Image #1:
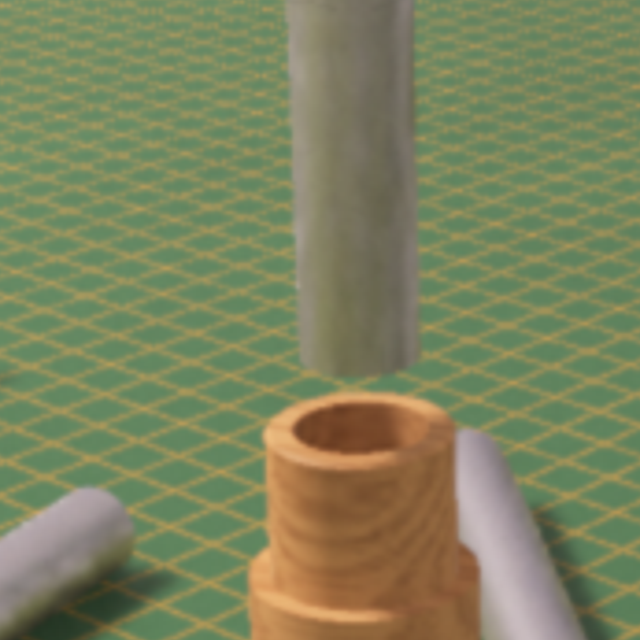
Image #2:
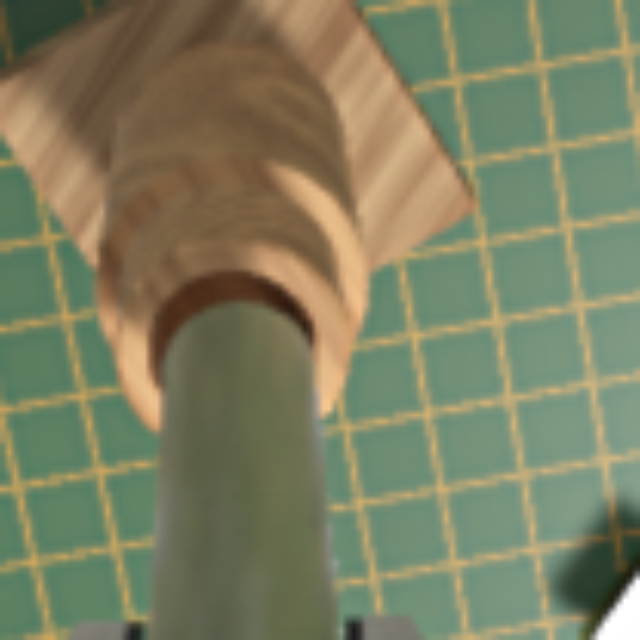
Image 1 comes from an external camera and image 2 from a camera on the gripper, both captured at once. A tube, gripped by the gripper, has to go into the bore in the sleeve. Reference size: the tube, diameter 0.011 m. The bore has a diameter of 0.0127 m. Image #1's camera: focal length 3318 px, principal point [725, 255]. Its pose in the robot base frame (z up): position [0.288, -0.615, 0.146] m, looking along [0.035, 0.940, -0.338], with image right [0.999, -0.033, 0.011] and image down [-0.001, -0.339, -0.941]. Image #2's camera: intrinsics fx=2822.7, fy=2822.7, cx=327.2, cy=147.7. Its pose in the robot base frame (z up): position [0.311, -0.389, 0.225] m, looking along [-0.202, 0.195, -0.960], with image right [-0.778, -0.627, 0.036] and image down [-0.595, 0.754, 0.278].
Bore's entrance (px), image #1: [360, 427]
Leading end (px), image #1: [360, 355]
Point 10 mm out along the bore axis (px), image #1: [358, 325]
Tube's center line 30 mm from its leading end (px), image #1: [351, 37]
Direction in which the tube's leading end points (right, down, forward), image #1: [-0.01, 0.94, 0.34]
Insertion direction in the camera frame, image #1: [-0.01, 0.94, 0.34]
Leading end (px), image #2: [239, 375]
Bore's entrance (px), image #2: [232, 351]
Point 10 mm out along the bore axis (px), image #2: [232, 400]
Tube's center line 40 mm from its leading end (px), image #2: [243, 621]
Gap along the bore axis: 7.5 mm
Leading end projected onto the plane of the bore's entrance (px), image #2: [239, 339]
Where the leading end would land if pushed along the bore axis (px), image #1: [362, 431]
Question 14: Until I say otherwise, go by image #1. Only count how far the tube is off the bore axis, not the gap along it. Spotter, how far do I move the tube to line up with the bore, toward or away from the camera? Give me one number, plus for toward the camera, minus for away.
-1.1 mm
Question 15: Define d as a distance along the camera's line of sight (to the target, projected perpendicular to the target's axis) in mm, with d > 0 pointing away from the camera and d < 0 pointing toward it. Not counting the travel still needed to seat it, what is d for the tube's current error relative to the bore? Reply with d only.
-1.1
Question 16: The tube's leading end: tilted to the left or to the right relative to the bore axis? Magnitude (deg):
0 deg
